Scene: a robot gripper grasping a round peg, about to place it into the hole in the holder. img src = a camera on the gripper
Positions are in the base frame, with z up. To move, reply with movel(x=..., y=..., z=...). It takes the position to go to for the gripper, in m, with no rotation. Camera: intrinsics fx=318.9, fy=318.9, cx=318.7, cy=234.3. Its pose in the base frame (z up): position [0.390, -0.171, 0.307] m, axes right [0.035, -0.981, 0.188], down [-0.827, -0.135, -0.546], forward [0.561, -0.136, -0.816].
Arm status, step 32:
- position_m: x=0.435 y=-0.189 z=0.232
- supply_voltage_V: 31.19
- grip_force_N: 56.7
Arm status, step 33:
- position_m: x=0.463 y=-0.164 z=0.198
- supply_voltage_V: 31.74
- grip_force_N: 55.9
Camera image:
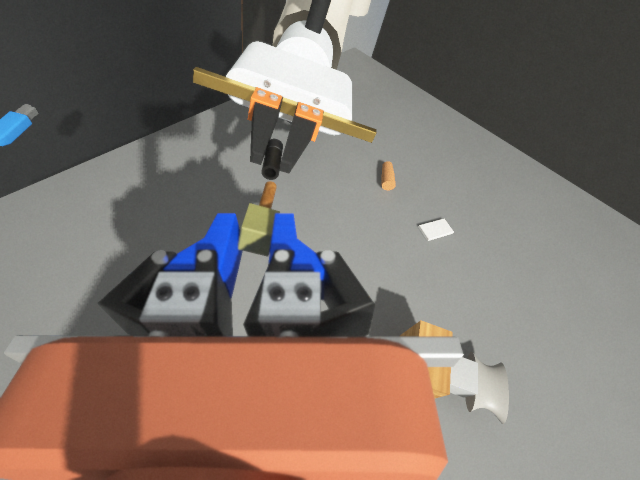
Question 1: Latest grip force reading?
55.9 N

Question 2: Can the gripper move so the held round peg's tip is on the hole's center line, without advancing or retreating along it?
movel(x=0.462, y=-0.162, z=0.194)
